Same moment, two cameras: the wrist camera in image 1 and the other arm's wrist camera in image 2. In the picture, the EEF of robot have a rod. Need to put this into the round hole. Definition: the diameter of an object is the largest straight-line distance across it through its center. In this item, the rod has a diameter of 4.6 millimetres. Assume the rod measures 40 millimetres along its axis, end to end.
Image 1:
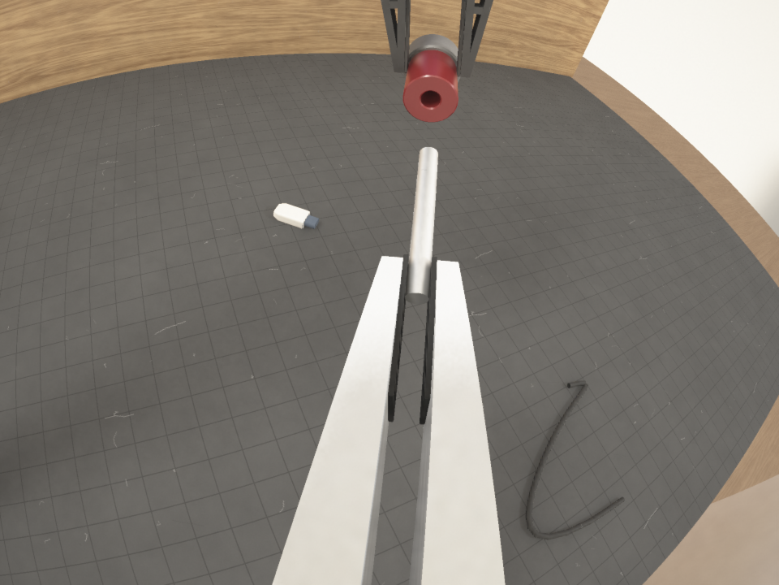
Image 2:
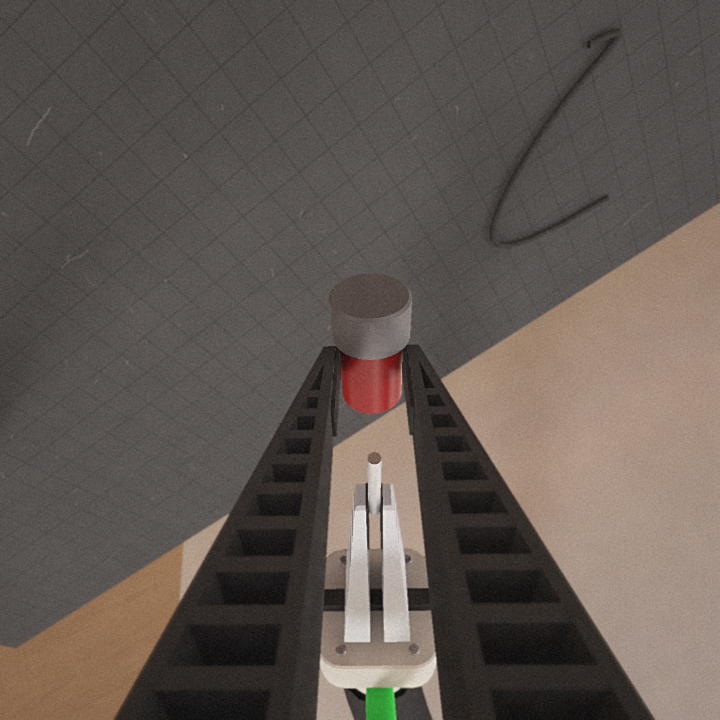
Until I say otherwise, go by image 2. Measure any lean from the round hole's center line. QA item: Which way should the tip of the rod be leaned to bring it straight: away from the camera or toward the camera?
The tip should be leaned 6° away from the camera.
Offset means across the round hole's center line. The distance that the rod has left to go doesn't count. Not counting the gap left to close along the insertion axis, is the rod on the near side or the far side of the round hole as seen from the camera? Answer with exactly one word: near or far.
near
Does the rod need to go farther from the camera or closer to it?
Farther from the camera, by 1 mm.
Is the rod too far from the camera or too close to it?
Too close to the camera, by 1 mm.
